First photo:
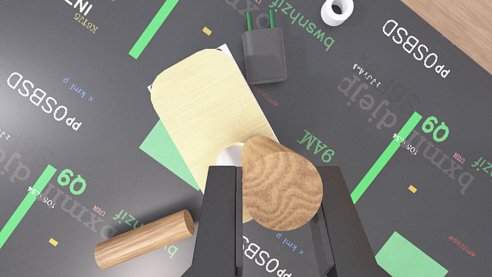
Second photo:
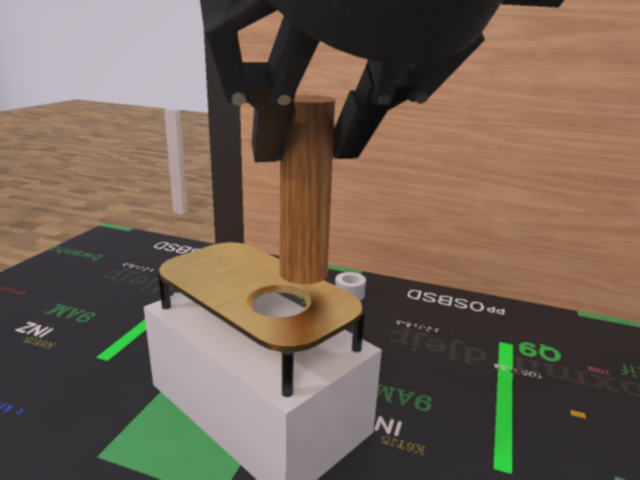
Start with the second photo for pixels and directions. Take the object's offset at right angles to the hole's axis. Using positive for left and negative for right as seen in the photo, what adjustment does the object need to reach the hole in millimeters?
+11.3 mm
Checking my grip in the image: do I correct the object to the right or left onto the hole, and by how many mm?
Left, 11.3 mm
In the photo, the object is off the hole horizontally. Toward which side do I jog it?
The left side
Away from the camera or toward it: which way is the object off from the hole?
away
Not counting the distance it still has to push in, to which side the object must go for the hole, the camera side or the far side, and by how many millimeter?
To the camera side, 11.2 mm.
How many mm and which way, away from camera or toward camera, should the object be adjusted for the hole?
11.2 mm toward the camera.
